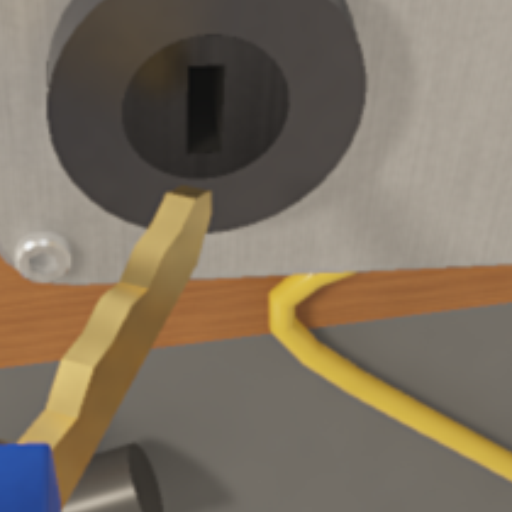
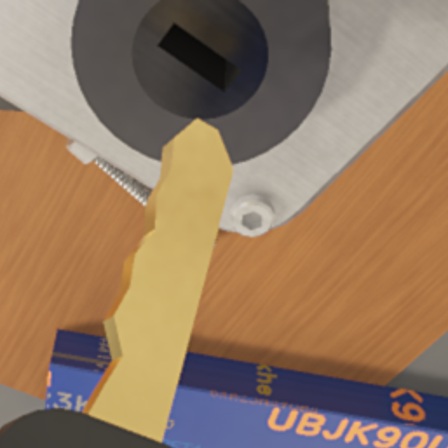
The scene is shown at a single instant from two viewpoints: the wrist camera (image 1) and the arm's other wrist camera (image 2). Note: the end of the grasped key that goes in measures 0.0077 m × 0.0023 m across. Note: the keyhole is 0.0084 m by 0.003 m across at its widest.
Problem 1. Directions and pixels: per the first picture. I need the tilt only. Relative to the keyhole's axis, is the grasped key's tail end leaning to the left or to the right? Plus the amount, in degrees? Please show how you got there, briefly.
Leading end at (196, 199)
20 mm back along its center line: (90, 383)
If it were straight, that would be at (218, 385)
The difference has a component of 127.8 px to the left
At about 14.72 px/mm, that's 127.8 / 14.72 = 8.7 mm
Its tail end leans asin(8.7 / 20) = 26° that way, so its leading end points to the right
Answer: 26 degrees left

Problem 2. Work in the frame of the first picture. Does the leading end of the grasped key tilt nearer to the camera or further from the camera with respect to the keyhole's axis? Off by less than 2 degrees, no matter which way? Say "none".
none

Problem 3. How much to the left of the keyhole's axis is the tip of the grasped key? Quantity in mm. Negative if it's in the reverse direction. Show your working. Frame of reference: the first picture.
Leading end at (196, 199), keyhole at (205, 110)
Gap along the axis ≈ 9.4 mm
Pushed straight in, it lands at (188, 128)
Its miss has a component of 18.7 px to the left
Scale that way ≈ 12.3 px/mm
Offset = 18.7 / 12.3 = 1.5 mm
Answer: 1.5

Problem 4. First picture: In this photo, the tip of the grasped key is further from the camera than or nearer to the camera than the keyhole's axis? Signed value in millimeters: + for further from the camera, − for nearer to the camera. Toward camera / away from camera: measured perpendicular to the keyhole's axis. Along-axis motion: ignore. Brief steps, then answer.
The first picture: leading end at (196, 199), keyhole at (205, 110)
The second picture: leading end at (201, 129), keyhole at (199, 58)
Let g be the gap along the axis, d the offset away from the first picture's camera, and s the offset to the right in the first picture
s ≈ -1.5 mm
In the first picture it looks 6.5 mm out along the axis: 0.56 g + 0.83 d + 0.01 s = 6.5
In the second picture it looks 0.8 mm across the axis (right is positive): 0.92 d + 0.4 s = 0.8
Solving: g = 9.4 mm, d = 1.5 mm
Answer: 1.5
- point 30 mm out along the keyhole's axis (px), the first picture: (240, 373)
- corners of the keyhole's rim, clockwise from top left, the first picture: (187, 65), (225, 63), (221, 152), (185, 154)
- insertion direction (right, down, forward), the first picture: [0.01, -0.75, 0.66]
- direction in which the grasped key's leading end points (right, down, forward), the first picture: [0.43, -0.74, 0.52]
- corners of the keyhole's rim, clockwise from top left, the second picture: (174, 21), (242, 70), (224, 92), (156, 45)
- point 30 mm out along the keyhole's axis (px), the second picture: (181, 254)
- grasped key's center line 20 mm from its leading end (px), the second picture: (148, 320)
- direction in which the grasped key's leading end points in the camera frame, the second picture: [0.25, -0.94, 0.25]
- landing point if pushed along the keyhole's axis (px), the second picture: (205, 77)

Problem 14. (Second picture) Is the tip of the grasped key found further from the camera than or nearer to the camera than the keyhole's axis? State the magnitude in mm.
2.0 mm further

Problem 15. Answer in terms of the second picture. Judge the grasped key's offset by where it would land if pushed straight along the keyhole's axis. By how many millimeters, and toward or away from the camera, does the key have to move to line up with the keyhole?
2.0 mm toward the camera.

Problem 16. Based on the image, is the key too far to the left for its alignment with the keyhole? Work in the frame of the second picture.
No

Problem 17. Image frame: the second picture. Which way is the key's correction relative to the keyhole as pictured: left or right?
Left
